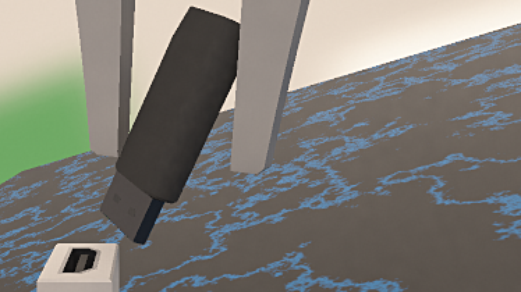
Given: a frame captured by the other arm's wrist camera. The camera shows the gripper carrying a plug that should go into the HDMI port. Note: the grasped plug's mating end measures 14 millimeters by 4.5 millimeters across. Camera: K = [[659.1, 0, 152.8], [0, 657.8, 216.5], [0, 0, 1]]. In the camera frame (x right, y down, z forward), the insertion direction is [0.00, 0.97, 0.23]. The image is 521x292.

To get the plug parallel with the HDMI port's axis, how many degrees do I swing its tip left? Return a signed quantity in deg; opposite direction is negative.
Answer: -24
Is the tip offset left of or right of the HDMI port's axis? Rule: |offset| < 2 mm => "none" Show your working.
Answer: Tip at [124, 228], HDMI port at [81, 259]
Gap along the axis ≈ 3.0 mm
Pushed straight in, it lands at [124, 243]
Its miss has a component of 43.5 px right
Scale that way ≈ 5.54 px/mm
Offset = 43.5 / 5.54 = 7.9 mm
=> Right
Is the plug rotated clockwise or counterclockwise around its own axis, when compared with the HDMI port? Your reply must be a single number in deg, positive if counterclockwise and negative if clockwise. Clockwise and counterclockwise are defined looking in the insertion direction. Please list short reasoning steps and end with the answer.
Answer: Across its tip, its midline runs from [114, 225] to [133, 230]
Matched to the HDMI port, that would run from [113, 223] to [135, 232]
So it's rolled about 32° counterclockwise
=> 32
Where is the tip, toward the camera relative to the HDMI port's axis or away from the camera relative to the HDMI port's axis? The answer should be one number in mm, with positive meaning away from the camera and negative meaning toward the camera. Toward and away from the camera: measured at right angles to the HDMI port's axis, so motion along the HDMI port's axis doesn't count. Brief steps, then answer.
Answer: Tip at [124, 228], HDMI port at [81, 259]
Gap along the axis ≈ 3.0 mm
Pushed straight in, it lands at [124, 243]
Its miss has a component of 14.9 px away from the camera
Scale that way ≈ 1.55 px/mm
Offset = 14.9 / 1.55 = 9.6 mm
=> 9.6
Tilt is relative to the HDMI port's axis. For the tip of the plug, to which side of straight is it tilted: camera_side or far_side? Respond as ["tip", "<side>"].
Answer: ["tip", "far_side"]
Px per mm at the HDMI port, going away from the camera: 1.7
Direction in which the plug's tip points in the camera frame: [-0.41, 0.88, 0.22]
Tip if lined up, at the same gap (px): [80, 242]
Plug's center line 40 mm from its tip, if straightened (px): [122, 5]
